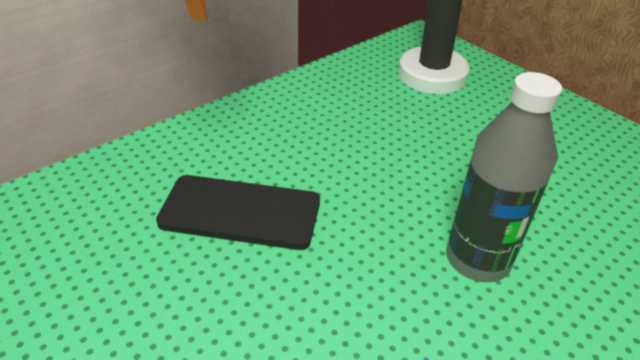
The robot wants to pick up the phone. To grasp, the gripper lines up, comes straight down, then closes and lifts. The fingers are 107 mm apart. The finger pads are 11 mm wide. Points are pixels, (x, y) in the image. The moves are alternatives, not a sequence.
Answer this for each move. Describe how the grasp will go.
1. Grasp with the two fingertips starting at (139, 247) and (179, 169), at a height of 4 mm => A finger catches its edge, and pushes it aside.
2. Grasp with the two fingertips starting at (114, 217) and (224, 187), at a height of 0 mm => A finger hits the phone on the way in.
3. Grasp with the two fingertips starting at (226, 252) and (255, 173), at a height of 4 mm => It's held firmly, and lifts cleanly.
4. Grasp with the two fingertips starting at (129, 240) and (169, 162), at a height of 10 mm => The fingers miss it, and close on air.
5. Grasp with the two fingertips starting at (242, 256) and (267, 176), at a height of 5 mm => It's held firmly, and lifts cleanly.
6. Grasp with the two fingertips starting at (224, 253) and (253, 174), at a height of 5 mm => It's held firmly, and lifts cleanly.
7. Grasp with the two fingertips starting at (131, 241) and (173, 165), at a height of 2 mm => The fingers miss it, and close on air.
